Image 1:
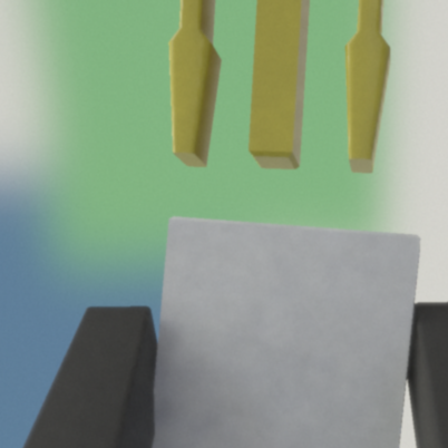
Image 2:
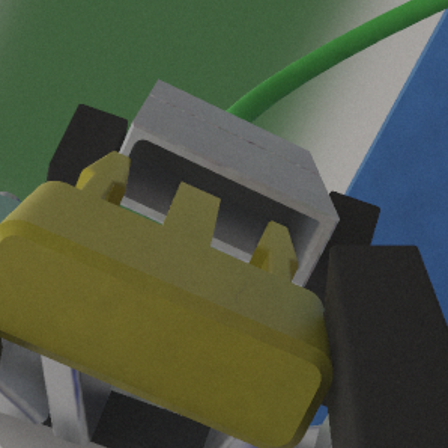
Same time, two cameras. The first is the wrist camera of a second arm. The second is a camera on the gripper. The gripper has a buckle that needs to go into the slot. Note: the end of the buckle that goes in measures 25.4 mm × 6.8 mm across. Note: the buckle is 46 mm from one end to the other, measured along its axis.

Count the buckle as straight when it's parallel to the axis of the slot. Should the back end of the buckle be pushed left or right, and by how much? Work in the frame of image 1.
Right, 2°
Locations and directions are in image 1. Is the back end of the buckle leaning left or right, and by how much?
Left, 2°
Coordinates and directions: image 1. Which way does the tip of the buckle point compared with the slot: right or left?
Right
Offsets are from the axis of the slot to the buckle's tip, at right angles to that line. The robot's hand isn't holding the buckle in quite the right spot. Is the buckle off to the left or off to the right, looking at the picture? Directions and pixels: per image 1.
It's off to the left.
